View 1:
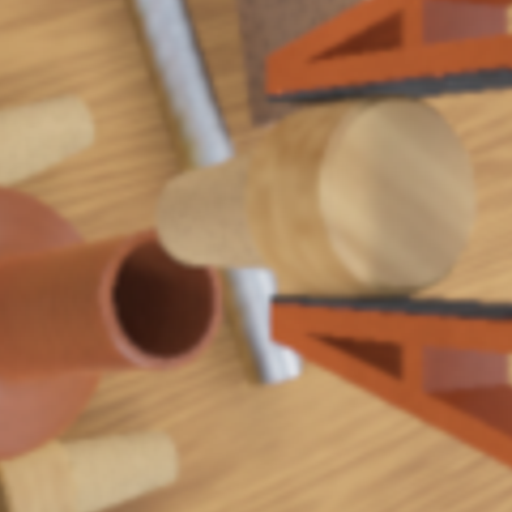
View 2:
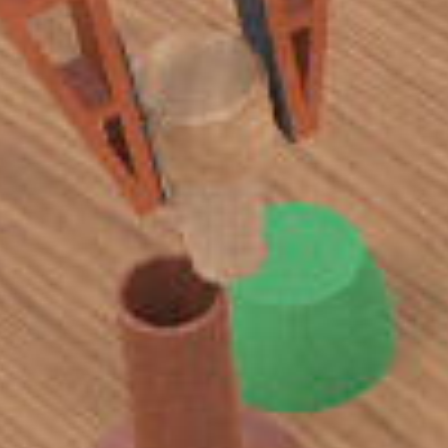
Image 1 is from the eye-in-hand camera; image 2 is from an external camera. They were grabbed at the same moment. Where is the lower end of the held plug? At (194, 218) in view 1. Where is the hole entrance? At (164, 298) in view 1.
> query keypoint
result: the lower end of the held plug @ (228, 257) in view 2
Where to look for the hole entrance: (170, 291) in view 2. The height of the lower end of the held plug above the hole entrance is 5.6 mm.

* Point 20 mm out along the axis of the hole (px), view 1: (244, 288)
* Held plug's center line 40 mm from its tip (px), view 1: (369, 197)
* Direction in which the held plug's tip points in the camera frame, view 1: [-0.59, 0.04, 0.81]
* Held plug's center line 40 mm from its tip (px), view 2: (200, 101)
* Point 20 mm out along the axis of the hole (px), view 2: (161, 215)
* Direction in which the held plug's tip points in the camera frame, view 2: [0.03, 0.68, 0.73]
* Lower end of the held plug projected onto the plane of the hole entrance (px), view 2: (230, 278)
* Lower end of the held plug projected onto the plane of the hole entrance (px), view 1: (174, 222)
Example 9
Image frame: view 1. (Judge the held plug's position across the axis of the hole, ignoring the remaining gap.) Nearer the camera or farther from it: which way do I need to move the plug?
Nearer the camera.
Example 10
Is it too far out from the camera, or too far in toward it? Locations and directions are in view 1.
Too far out from the camera, 3.7 mm.
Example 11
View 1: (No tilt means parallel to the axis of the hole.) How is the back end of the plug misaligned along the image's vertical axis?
Tilted down
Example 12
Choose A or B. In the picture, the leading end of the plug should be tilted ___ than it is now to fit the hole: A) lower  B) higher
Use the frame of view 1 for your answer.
A
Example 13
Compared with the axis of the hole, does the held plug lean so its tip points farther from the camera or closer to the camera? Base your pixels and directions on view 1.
Farther
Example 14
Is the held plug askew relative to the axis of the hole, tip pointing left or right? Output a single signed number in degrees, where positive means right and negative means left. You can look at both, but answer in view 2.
3.1
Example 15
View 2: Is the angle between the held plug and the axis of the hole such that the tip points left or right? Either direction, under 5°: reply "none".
none
